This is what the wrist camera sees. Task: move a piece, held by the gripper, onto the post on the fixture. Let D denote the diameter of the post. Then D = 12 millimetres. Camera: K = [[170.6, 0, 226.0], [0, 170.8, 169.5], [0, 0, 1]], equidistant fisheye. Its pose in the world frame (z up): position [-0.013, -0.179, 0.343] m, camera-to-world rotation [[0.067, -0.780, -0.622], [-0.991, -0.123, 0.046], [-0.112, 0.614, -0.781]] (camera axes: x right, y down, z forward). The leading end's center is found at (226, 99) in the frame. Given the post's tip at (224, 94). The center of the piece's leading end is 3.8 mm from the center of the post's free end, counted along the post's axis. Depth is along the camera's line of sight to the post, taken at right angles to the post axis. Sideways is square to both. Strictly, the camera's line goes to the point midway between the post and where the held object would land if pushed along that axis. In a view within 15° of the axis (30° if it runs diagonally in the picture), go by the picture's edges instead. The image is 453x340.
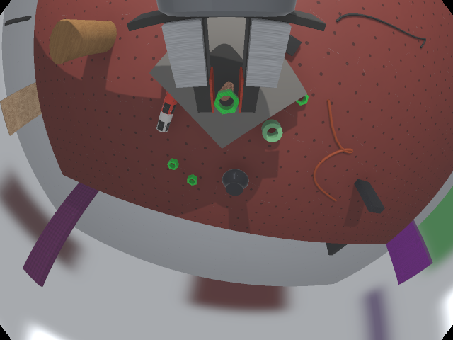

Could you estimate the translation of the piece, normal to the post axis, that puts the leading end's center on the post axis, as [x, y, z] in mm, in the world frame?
[3.8, 2.6, 0.0]
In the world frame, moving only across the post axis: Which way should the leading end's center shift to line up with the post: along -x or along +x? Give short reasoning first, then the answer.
Move right ≈ -3.9 mm, along [-0.37, -0.93, 0.00]
Move farther from the camera ≈ -2.6 mm, along [-0.93, 0.37, 0.00]
x: -3.9 × -0.37 + -2.6 × -0.93 = 3.9 mm
Final answer: +x
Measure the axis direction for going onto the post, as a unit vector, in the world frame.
[0.00, 0.00, -1.00]
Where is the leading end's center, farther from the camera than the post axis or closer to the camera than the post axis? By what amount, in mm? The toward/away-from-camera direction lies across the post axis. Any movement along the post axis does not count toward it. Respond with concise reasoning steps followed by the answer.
Leading end at (226, 99), post at (224, 94)
Gap along the axis ≈ 3.8 mm
Pushed straight on, it lands at (227, 98)
Its miss has a component of 2.7 px farther from the camera
Scale that way ≈ 1.04 px/mm
Offset = 2.7 / 1.04 = 2.6 mm
Final answer: Farther, 2.6 mm
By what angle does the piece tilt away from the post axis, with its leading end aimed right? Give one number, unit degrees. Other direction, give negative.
-6
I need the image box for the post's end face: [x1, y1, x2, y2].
[218, 88, 230, 100]
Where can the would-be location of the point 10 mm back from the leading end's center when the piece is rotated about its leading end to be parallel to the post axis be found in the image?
(225, 102)
